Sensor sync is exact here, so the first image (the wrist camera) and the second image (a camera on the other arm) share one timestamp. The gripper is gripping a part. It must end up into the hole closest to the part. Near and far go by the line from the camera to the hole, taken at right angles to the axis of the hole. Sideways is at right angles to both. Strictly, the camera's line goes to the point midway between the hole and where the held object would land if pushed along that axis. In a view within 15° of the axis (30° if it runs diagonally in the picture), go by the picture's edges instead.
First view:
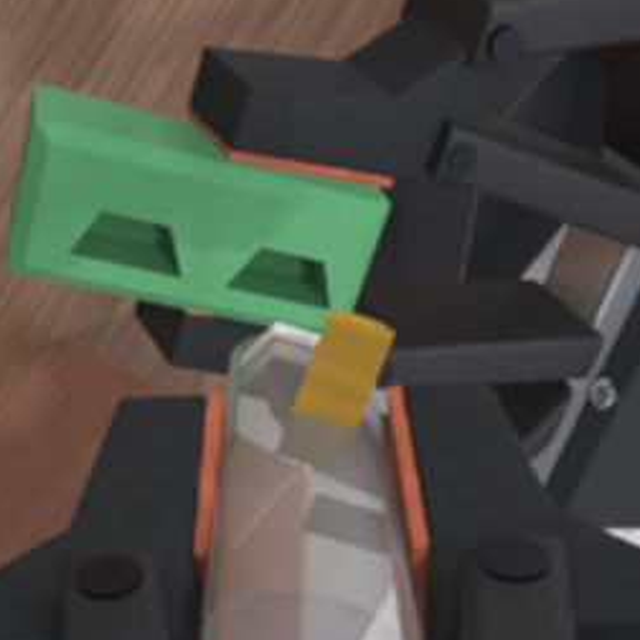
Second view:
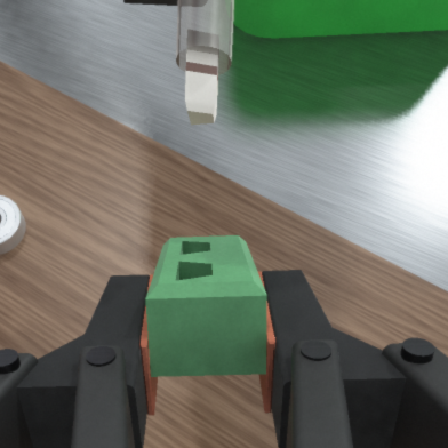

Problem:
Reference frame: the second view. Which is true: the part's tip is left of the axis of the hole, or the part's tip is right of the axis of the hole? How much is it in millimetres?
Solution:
2.0 mm right
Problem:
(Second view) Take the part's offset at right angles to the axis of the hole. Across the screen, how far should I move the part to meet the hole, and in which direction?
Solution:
2.0 mm to the left
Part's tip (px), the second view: (201, 118)
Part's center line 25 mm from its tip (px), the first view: (306, 443)
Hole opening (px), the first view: (285, 277)
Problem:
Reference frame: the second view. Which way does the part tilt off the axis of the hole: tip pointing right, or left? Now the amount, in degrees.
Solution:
4° left
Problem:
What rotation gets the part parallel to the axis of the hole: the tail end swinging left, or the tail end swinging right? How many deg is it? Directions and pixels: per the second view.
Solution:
4° left
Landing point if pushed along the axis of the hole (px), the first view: (265, 257)
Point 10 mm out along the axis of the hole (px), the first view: (299, 310)
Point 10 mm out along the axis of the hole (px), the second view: (192, 213)
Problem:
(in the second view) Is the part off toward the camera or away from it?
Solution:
away
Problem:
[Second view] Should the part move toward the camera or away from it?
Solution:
toward
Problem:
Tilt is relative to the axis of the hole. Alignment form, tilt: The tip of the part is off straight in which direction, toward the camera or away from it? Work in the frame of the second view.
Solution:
The tip is off straight by 11° toward the camera.
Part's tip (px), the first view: (302, 349)
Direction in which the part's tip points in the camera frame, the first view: [0.01, -0.46, 0.89]
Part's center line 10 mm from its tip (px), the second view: (203, 56)
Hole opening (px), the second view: (194, 269)
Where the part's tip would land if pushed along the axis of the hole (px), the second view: (205, 265)
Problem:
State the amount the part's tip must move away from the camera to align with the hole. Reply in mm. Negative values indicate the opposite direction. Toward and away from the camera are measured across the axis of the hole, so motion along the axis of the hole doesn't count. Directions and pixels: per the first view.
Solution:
3.6
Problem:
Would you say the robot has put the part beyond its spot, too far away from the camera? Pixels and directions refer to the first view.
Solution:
No
